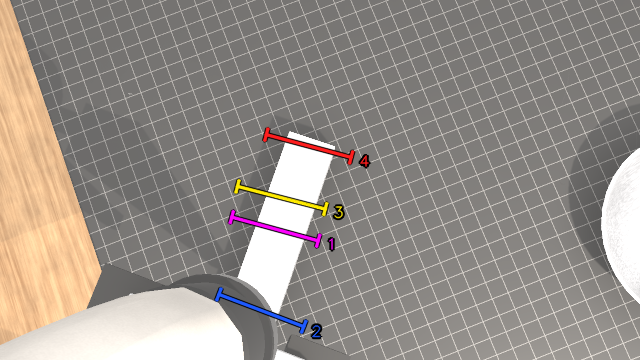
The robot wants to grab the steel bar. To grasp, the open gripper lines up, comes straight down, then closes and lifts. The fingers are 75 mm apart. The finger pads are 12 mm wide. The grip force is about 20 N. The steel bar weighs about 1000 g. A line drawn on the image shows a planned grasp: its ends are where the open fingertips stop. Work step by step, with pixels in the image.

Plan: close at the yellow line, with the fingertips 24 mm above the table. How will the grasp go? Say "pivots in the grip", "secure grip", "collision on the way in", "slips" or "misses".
Open fingertips: (237, 186) and (325, 209)
Way in: clear.
Between the pads: nothing. They close 4 mm short of it.
Answer: misses
